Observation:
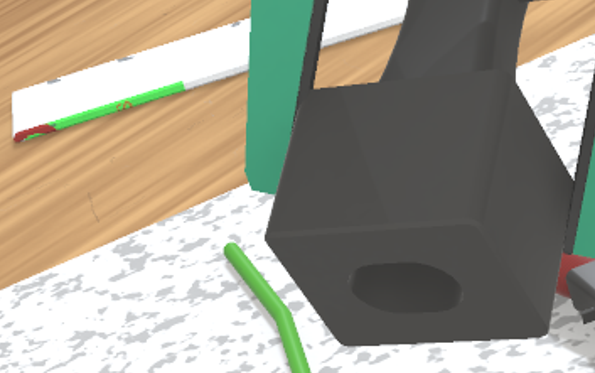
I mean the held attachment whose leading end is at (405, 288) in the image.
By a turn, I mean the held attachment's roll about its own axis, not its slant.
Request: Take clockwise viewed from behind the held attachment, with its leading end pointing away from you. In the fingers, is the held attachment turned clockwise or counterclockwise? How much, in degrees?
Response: clockwise, 28 degrees
